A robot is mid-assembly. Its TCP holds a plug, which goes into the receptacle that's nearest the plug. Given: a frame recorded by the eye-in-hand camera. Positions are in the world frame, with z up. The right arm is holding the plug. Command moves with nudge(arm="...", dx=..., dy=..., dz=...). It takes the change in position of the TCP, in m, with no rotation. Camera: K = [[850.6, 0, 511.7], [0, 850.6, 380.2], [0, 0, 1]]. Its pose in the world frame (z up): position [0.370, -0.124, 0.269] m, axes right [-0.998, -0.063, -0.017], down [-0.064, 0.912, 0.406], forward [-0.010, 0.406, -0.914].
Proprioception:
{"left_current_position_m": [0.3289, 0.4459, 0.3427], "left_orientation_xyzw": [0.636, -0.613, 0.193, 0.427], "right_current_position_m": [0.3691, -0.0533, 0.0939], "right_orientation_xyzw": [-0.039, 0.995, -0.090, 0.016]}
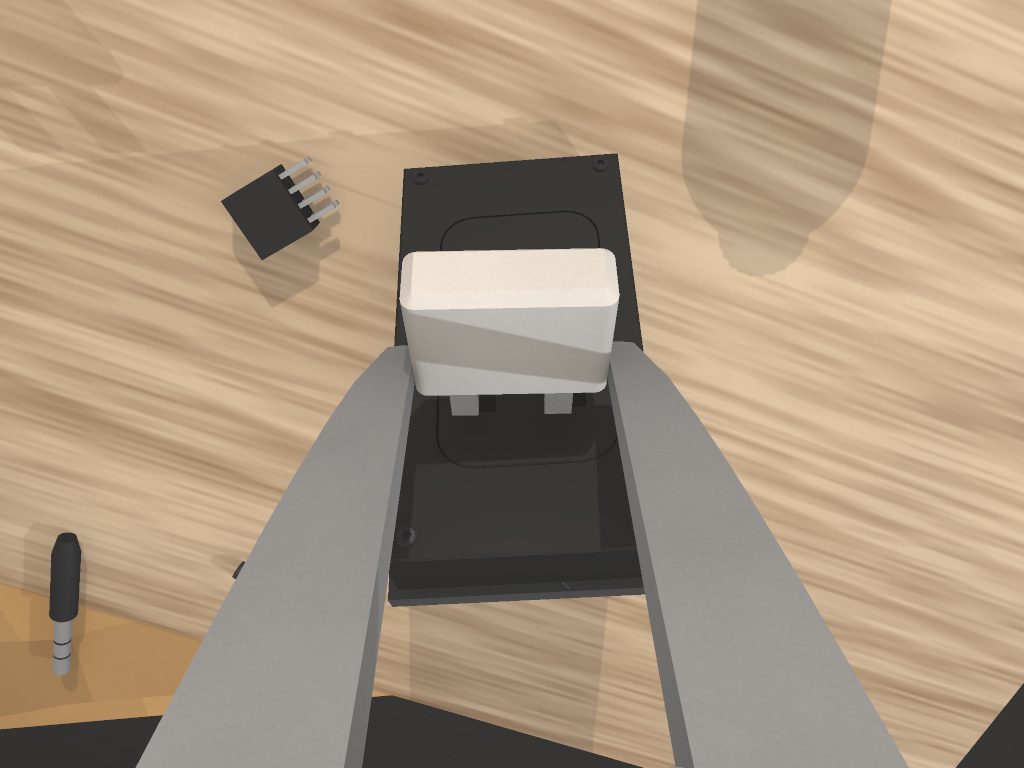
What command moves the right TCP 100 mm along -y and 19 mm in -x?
nudge(arm="right", dx=-0.0190, dy=-0.1000, dz=0.0000)
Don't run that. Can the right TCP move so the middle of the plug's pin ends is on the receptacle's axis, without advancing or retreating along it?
nudge(arm="right", dx=-0.0031, dy=-0.0025, dz=-0.0029)
